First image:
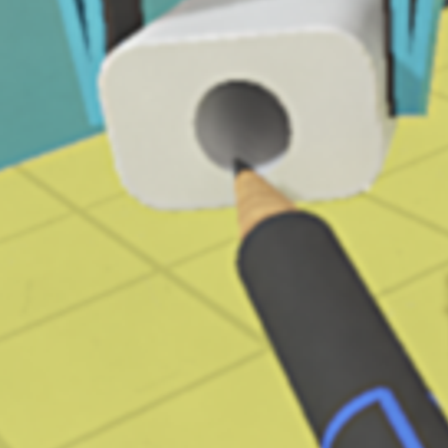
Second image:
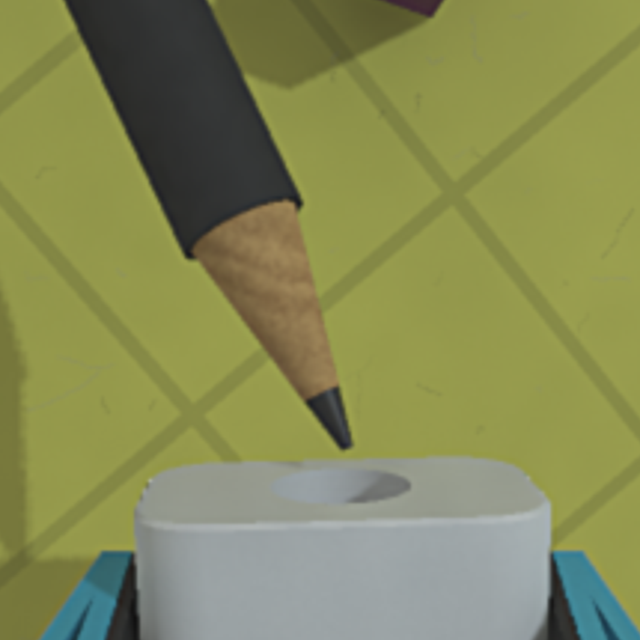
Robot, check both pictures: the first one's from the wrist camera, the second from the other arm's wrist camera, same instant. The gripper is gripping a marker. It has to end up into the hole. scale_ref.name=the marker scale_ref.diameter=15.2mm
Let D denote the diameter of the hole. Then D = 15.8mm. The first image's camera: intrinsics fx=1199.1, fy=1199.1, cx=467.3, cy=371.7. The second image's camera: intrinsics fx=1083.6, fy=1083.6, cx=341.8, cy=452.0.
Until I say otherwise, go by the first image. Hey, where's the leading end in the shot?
[236, 162]
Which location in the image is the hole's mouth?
[242, 128]
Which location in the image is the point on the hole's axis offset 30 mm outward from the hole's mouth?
[197, 188]
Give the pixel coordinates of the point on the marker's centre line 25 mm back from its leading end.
[281, 244]
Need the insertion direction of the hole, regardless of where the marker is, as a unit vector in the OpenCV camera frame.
[0.04, -0.45, 0.89]
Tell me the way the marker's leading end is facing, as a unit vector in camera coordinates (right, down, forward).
[-0.39, -0.60, 0.70]
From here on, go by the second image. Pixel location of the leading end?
[347, 449]
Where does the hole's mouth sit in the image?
[340, 485]
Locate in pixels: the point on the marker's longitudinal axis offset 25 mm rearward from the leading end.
[255, 253]
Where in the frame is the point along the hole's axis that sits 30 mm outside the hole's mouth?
[336, 208]
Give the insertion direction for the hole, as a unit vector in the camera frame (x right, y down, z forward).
[0.01, 0.98, 0.22]
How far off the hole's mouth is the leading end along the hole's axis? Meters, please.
0.003 m
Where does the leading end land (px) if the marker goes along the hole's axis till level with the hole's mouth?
[348, 475]
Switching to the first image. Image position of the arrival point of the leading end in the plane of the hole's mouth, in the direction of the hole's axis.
[241, 156]
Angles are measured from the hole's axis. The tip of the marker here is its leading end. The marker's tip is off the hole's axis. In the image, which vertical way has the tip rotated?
Up
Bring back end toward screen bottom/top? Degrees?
Toward screen top, 12.2°
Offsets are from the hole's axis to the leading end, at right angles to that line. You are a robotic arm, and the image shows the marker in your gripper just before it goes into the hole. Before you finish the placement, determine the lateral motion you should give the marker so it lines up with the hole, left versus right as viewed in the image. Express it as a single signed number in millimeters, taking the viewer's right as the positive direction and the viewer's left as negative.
+1 mm
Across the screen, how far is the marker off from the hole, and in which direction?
1 mm to the left
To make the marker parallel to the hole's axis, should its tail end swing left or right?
Left
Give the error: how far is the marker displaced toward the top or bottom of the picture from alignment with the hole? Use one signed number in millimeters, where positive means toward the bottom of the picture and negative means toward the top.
+5 mm
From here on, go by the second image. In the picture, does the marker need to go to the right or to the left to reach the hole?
It needs to go to the left.
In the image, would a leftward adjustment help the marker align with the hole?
Yes
